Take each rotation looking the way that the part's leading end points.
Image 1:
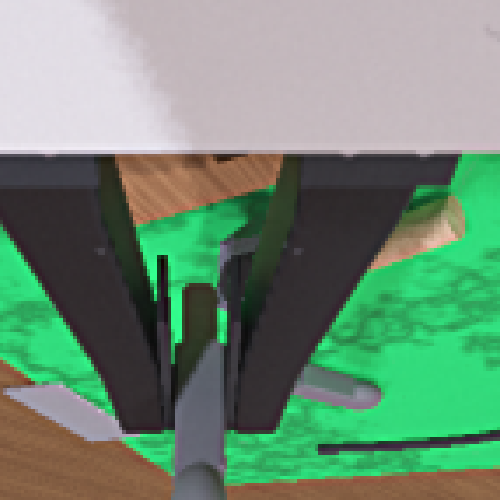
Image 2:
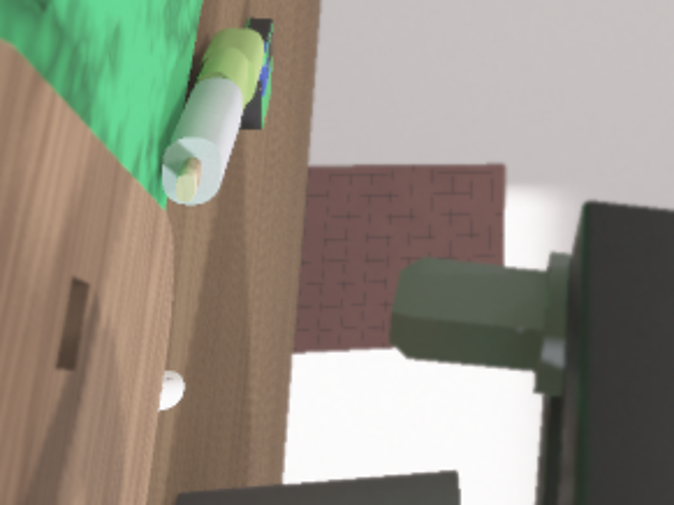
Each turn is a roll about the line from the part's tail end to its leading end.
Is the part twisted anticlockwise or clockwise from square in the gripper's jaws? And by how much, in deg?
clockwise, 2°
